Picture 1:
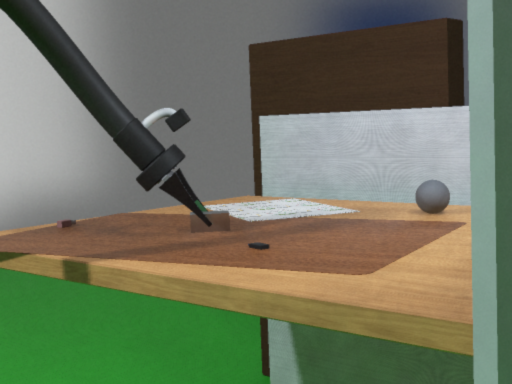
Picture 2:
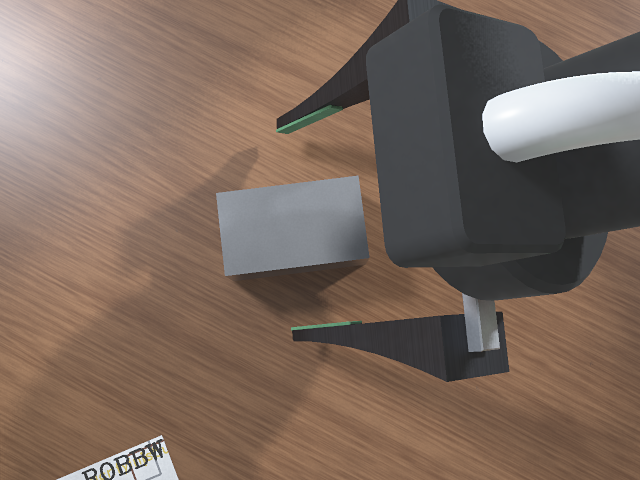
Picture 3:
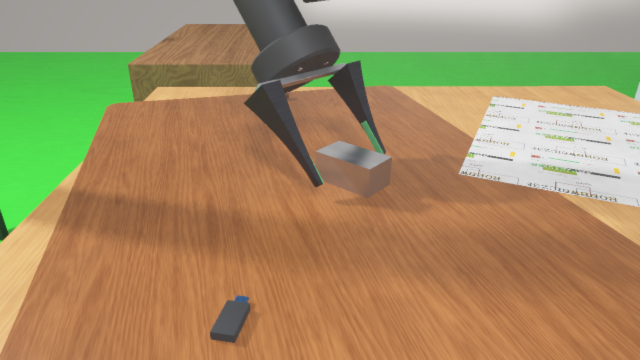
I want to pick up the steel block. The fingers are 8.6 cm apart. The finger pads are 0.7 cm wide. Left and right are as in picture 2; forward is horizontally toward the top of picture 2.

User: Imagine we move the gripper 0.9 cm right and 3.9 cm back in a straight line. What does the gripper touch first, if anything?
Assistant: The steel block
